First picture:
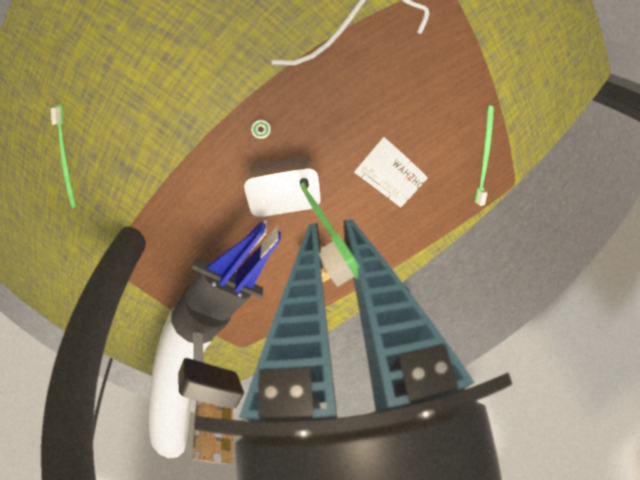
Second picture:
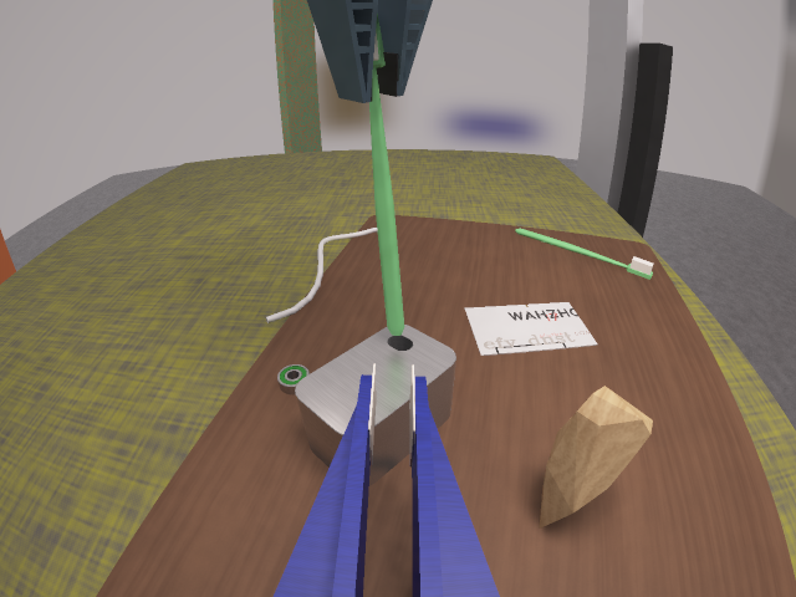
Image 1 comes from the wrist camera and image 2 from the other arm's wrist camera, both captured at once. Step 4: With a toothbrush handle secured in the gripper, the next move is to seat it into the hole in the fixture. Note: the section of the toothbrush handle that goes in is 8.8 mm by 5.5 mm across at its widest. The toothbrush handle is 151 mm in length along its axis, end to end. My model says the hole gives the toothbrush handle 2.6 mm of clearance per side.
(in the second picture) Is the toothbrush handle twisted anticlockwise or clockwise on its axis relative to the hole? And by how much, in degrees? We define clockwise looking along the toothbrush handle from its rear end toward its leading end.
Anticlockwise, 23°
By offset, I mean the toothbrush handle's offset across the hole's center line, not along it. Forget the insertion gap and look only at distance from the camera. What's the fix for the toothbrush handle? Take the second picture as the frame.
Move it away from the camera.
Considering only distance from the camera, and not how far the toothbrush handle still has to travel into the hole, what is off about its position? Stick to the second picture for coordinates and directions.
It is too close to the camera
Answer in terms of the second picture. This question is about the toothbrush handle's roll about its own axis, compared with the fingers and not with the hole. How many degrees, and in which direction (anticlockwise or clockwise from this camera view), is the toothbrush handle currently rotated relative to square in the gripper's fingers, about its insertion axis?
24°, anticlockwise
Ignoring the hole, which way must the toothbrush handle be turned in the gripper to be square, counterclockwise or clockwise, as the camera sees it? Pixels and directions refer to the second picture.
It must be turned clockwise in the gripper.
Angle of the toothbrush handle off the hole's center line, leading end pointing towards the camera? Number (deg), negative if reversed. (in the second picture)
12
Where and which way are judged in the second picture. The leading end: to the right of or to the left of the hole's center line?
Left
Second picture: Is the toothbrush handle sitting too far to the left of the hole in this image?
Yes
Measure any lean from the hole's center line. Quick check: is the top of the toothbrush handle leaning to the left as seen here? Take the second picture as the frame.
Yes.
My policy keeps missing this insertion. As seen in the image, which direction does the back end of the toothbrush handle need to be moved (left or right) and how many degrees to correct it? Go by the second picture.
Right, 4 degrees
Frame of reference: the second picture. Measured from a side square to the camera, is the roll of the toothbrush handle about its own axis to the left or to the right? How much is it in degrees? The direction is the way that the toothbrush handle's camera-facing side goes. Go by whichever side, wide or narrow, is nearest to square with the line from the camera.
Left, 24°
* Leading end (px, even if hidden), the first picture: [302, 186]
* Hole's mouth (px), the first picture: [304, 183]
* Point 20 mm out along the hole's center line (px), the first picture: [306, 192]
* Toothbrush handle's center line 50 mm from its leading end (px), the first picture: [312, 201]
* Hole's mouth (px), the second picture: [400, 342]
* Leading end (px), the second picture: [396, 334]
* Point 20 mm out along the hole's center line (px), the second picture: [399, 310]
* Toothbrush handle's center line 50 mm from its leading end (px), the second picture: [387, 234]
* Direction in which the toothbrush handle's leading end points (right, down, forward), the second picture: [0.08, 0.93, 0.35]
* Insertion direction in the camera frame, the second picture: [0.02, 0.84, 0.54]
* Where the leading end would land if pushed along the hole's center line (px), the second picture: [396, 344]
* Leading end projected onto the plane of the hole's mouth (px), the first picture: [301, 183]
